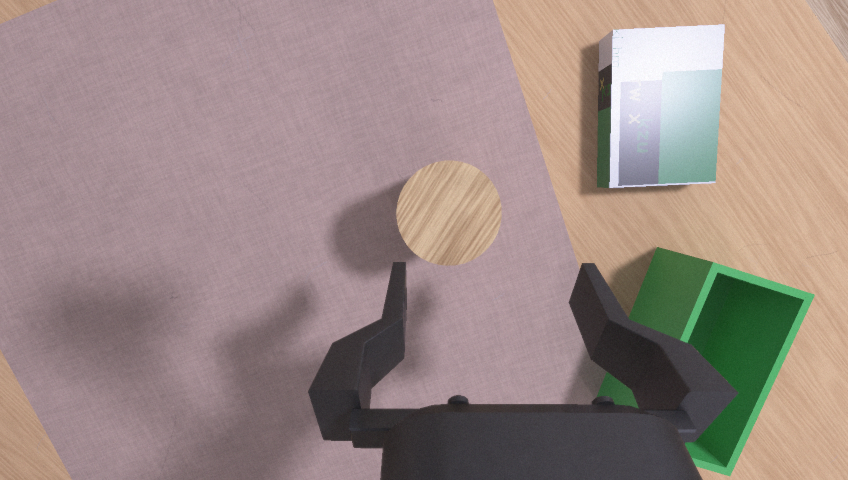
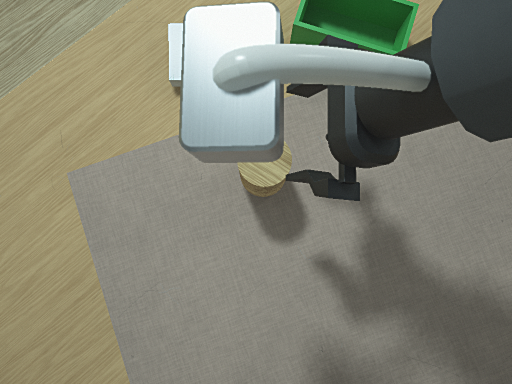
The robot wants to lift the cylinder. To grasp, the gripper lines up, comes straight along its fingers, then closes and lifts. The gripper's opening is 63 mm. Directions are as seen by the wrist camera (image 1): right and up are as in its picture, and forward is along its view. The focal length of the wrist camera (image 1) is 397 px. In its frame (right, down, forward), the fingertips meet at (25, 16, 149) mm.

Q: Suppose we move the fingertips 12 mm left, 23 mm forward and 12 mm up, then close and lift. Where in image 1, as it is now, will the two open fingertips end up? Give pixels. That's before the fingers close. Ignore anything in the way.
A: (381, 248) and (527, 249)

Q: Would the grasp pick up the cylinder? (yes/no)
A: no
